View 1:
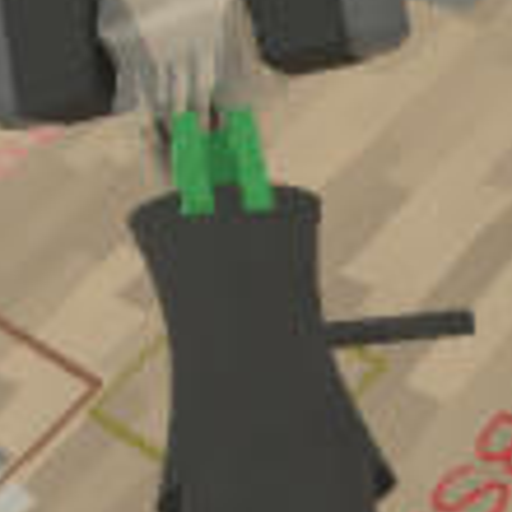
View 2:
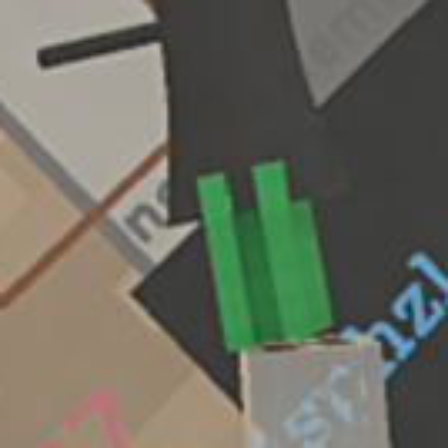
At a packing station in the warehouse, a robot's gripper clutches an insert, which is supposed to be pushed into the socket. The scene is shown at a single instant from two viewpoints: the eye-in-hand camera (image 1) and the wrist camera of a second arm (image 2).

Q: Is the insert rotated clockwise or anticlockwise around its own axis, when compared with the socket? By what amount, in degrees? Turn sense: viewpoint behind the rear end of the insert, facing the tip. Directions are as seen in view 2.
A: Clockwise, 21°
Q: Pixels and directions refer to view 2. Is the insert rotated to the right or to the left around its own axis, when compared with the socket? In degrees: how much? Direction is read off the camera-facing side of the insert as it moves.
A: Left, 21°
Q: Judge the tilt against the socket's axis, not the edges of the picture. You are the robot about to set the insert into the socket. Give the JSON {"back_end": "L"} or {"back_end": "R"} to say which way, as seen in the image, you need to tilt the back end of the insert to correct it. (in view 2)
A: {"back_end": "R"}
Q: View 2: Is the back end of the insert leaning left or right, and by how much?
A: Left, 7°
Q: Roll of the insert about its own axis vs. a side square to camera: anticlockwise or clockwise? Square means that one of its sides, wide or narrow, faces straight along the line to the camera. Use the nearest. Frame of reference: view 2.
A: Clockwise
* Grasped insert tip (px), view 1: (212, 143)
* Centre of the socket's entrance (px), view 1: (191, 146)
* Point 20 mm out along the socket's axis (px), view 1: (185, 323)
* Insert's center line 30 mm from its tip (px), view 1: (261, 409)
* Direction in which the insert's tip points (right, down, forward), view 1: [-0.16, -0.38, 0.91]
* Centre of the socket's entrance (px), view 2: (307, 344)
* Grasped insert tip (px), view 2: (281, 338)
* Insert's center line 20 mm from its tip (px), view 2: (231, 65)
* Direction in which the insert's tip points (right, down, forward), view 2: [0.20, 0.96, -0.19]
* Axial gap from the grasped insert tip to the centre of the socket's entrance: 0.6 mm
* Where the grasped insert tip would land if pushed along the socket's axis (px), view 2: (282, 346)
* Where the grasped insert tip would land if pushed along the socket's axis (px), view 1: (212, 138)
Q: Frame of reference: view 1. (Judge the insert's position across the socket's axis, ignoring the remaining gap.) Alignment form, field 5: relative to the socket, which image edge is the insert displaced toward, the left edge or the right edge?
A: Right edge
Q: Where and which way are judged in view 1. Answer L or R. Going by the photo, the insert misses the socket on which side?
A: R
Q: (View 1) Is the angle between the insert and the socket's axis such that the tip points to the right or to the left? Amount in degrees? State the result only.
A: Left, 6°
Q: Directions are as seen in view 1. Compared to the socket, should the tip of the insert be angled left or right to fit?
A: Right.
